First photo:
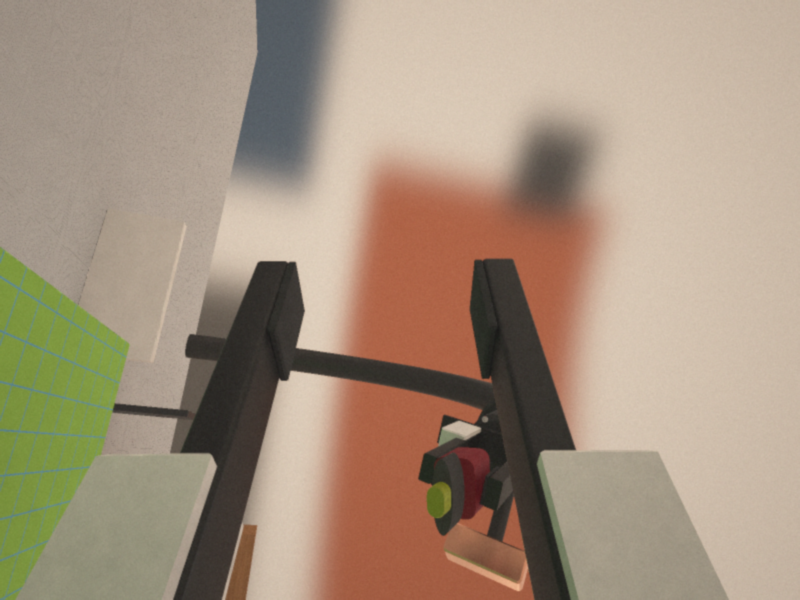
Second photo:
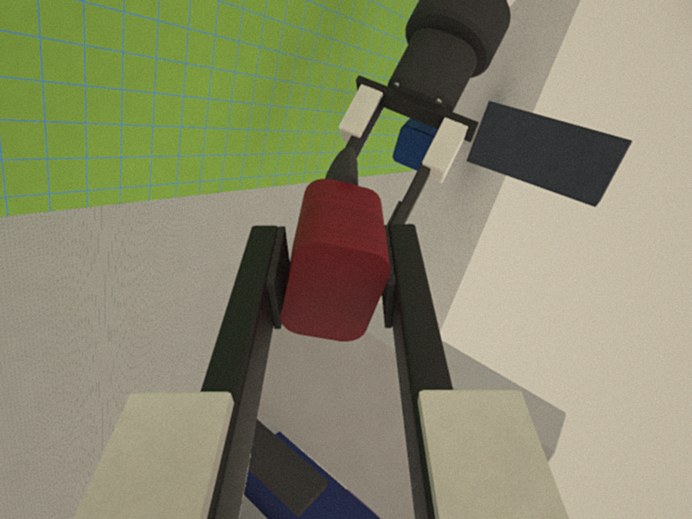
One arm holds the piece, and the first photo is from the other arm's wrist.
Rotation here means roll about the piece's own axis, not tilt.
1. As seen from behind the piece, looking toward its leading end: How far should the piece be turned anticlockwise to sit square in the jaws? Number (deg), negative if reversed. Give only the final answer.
15
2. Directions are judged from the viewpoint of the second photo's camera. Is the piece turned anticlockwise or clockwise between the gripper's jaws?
clockwise
